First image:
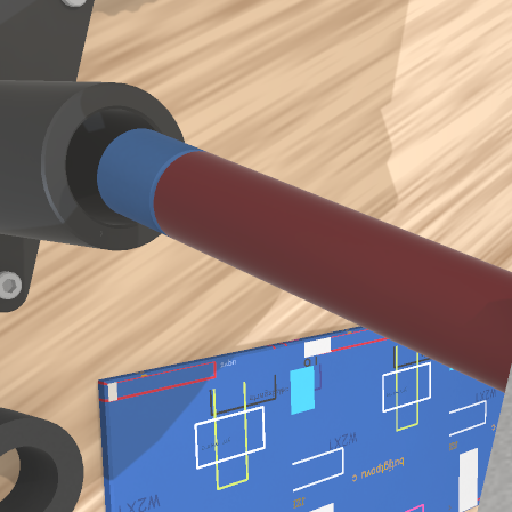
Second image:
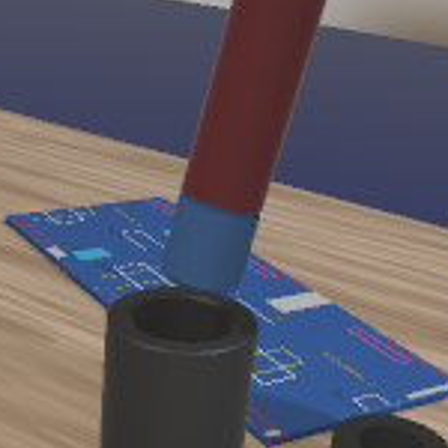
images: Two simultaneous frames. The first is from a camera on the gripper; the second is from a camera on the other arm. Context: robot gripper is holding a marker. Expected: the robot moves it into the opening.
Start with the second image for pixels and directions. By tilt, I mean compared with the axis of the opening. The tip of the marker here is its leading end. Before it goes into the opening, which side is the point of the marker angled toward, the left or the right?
It's angled toward the left.
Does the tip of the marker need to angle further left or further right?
Further right
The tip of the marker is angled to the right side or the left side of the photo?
It is angled to the left side.
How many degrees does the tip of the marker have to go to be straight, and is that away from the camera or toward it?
6°, away from the camera
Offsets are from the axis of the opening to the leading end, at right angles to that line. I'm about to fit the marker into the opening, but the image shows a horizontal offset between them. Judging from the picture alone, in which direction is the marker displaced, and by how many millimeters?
Right, 2.1 mm.
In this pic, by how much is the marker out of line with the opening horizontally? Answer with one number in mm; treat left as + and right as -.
-2.1 mm
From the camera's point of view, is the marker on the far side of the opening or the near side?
The near side
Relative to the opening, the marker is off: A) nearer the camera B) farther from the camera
A
